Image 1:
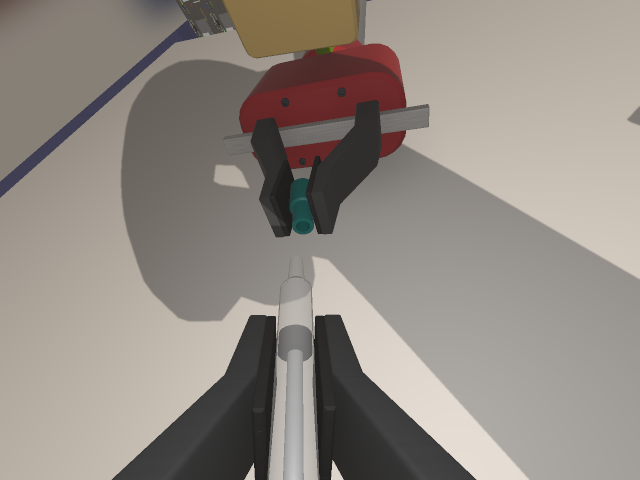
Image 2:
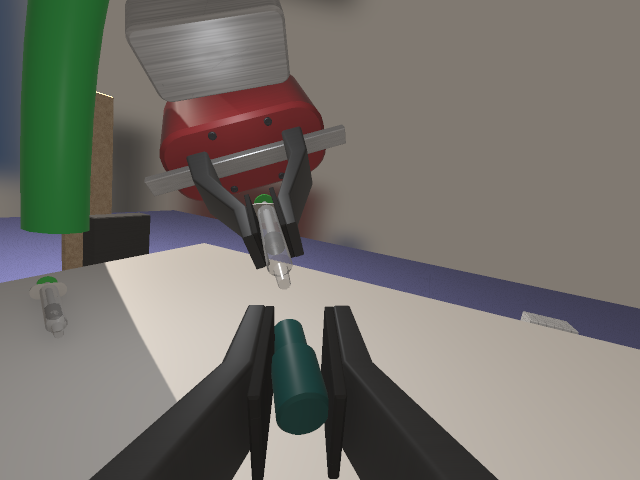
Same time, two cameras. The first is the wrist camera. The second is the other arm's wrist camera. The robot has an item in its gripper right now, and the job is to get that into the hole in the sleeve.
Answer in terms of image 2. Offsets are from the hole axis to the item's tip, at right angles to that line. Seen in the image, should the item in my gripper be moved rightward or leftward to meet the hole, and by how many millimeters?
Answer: Leftward, 2.3 mm
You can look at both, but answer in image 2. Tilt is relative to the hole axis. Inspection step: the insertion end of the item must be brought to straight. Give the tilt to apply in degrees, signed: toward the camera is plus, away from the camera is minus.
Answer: 5°
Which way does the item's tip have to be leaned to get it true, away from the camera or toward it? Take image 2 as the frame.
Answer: Toward
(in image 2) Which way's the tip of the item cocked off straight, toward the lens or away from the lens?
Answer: Away
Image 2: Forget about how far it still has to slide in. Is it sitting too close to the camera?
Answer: Yes
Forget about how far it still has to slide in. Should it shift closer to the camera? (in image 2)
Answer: No
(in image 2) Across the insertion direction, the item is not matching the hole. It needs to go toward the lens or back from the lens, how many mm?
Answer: Back from the lens, 3.2 mm.
